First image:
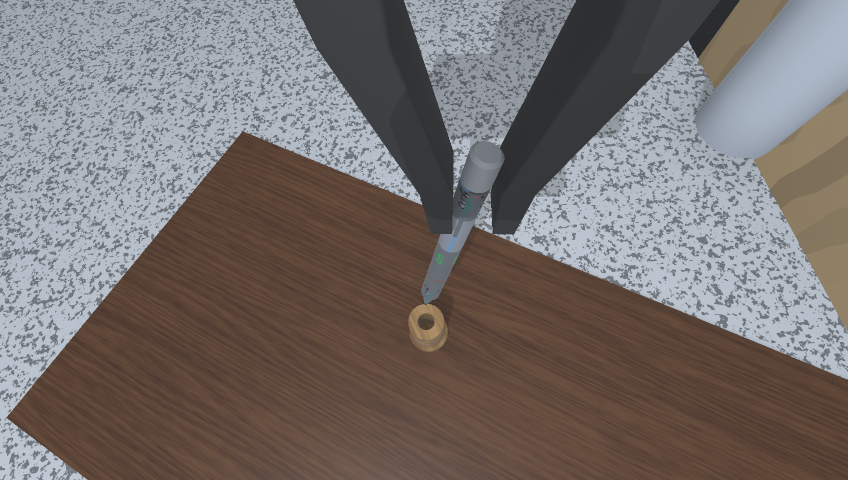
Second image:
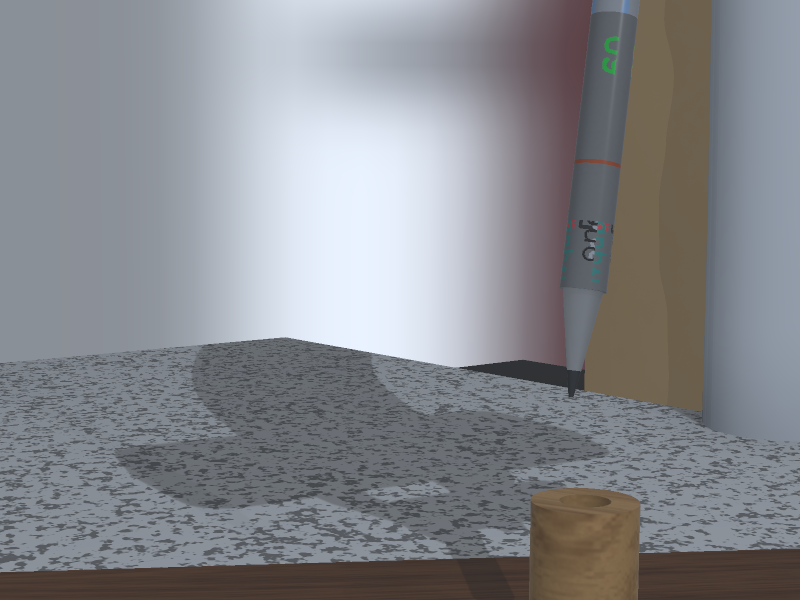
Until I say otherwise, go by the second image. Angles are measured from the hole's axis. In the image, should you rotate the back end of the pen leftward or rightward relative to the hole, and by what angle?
Leftward, 5.2°

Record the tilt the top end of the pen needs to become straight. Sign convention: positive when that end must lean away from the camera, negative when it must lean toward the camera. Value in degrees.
-9.7°

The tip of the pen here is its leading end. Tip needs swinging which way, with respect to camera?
Away from the camera.

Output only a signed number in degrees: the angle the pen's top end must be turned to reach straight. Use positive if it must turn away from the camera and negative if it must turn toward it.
-9.7

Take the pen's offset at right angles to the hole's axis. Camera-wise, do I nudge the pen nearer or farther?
nearer

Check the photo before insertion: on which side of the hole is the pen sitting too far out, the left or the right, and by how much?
The left, 3 mm

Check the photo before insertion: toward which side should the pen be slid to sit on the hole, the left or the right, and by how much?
The right, 3 mm

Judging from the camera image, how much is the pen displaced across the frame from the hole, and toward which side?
3 mm toward the left
